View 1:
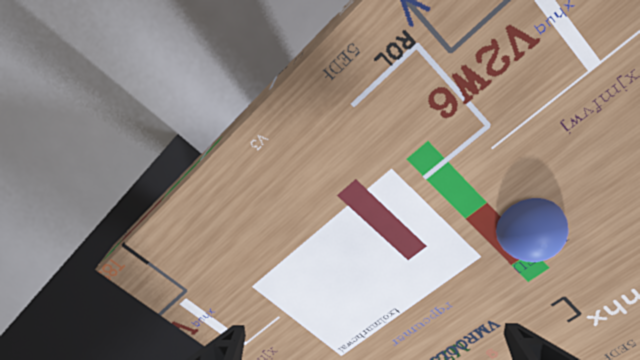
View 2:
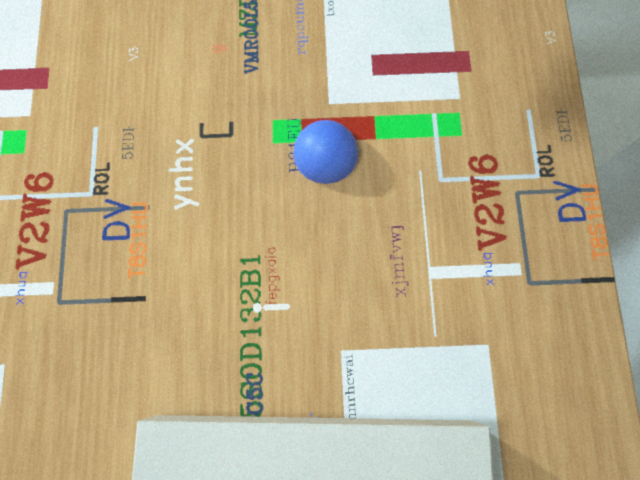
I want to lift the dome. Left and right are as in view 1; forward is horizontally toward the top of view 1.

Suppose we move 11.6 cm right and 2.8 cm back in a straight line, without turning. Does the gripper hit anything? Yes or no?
No
